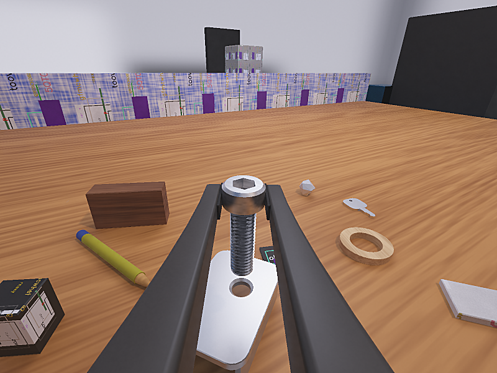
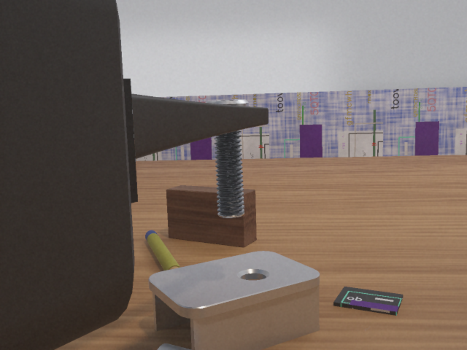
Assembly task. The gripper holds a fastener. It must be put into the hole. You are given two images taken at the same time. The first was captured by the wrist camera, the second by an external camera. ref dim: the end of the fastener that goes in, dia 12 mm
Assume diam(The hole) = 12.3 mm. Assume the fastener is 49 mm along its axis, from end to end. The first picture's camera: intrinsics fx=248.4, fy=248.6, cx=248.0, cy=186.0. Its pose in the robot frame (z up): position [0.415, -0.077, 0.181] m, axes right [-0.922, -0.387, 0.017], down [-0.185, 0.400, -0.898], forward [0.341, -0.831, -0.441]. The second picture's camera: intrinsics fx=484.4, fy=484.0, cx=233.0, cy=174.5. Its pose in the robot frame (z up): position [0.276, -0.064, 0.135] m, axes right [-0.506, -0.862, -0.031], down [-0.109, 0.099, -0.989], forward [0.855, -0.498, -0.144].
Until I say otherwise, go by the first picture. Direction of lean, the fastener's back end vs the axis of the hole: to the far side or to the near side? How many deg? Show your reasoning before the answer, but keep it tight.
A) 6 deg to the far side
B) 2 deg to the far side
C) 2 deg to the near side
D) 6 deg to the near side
If it were straight, the fastener would be seen about 46° from end-on
It's seen about 44° from end-on
Its back end leans 46 - 44 = 2° to the near side, so its leading end points to the far side
Final answer: C

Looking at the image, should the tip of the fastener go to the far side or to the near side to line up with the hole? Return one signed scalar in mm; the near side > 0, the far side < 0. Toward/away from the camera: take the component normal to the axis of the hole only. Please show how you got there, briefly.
The first picture: leading end at (241, 267), hole at (241, 287)
The second picture: leading end at (231, 214), hole at (253, 274)
Let g be the gap along the axis, d the offset away from the first picture's camera, and s the offset to the right in the first picture
s ≈ 0.3 mm
In the first picture it looks 9.2 mm out along the axis: 0.67 g + 0.75 d = 9.2
In the second picture it looks 25.5 mm out along the axis: 0.94 g + 0.28 d - 0.19 s = 25.5
Solving: g = 32.1 mm, d = -16.4 mm
Final answer: -16.4
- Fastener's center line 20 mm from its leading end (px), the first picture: (242, 237)
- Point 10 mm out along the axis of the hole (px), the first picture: (241, 275)
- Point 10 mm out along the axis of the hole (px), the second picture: (252, 253)
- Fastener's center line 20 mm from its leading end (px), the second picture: (229, 168)
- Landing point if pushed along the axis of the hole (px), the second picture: (233, 285)
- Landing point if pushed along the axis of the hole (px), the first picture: (241, 310)
